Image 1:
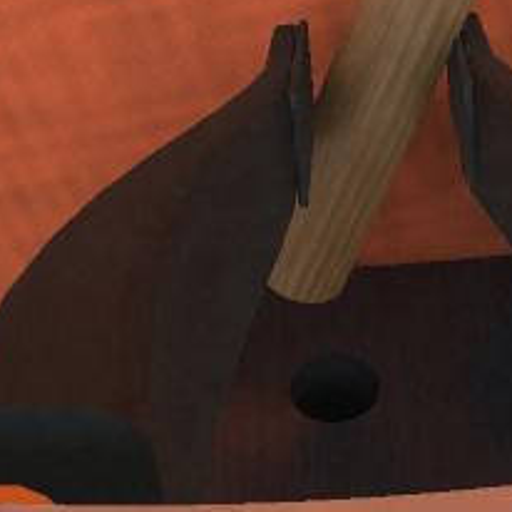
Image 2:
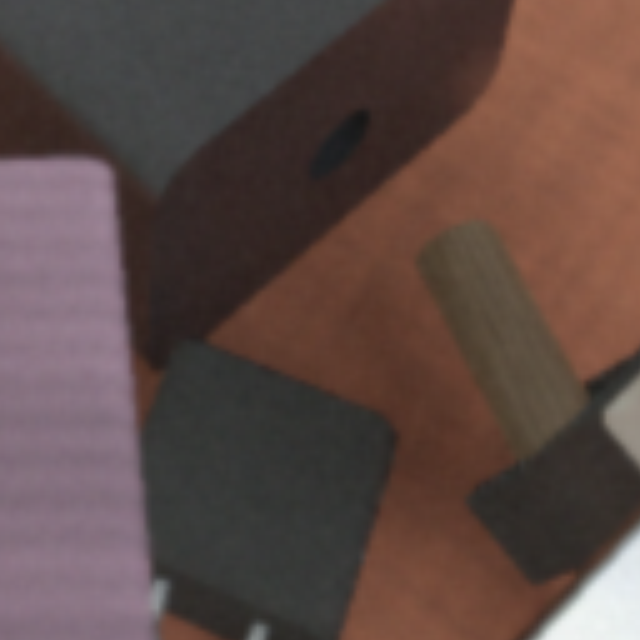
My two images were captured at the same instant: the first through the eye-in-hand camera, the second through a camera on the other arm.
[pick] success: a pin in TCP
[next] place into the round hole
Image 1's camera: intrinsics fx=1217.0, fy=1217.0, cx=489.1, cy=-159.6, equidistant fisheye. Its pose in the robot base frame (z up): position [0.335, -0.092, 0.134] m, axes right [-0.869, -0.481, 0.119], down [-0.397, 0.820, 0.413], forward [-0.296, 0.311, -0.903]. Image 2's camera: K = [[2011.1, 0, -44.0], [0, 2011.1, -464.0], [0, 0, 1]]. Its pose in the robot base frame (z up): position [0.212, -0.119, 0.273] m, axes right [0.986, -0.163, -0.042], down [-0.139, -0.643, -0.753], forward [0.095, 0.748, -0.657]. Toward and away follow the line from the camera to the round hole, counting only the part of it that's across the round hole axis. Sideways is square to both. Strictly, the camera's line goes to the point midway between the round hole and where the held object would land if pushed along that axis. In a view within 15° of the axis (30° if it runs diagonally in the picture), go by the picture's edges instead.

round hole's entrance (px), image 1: (334, 387)
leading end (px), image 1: (299, 268)
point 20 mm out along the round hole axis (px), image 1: (319, 287)
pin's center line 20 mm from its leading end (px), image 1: (348, 156)
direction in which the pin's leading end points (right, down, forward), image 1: [-0.37, 0.86, 0.35]
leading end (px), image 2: (456, 247)
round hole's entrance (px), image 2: (340, 144)
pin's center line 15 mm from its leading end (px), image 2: (510, 348)
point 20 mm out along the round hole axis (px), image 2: (453, 246)
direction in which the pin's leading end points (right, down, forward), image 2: [-0.28, -0.62, 0.73]
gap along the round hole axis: 19 mm
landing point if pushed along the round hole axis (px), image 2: (350, 151)
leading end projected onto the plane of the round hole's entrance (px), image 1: (315, 364)
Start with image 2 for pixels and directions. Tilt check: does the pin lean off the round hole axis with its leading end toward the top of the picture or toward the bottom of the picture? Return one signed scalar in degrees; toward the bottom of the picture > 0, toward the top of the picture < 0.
-19.6
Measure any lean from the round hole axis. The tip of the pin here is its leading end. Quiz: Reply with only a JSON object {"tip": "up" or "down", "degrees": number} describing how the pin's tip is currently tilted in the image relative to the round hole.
{"tip": "up", "degrees": 19.6}
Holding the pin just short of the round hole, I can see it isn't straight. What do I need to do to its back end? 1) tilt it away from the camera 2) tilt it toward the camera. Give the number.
1
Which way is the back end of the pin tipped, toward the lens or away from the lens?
Toward the lens
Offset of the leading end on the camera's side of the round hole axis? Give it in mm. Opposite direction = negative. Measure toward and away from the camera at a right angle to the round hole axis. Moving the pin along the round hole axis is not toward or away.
-5
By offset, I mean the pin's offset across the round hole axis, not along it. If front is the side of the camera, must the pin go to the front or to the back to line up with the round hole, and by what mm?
To the front, 5 mm.
